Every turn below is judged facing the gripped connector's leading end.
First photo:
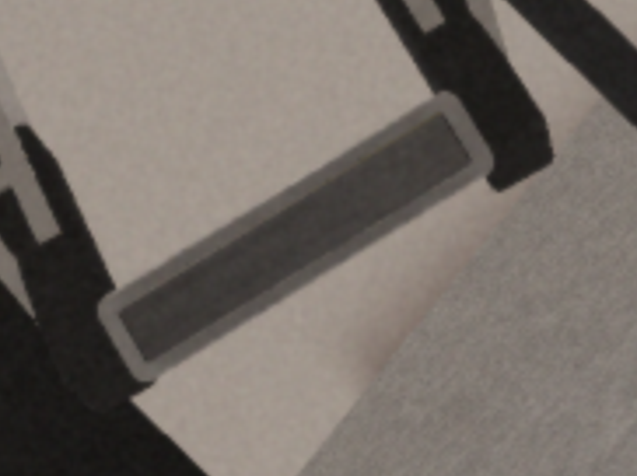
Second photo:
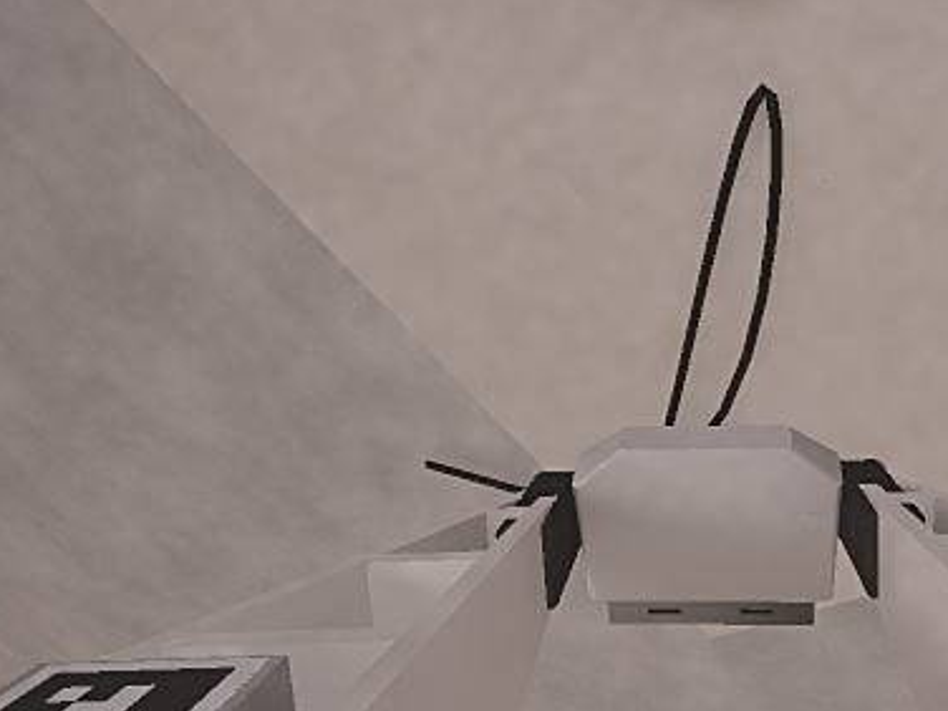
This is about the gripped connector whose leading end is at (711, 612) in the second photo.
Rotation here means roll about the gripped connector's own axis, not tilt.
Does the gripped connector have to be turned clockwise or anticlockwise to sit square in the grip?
clockwise
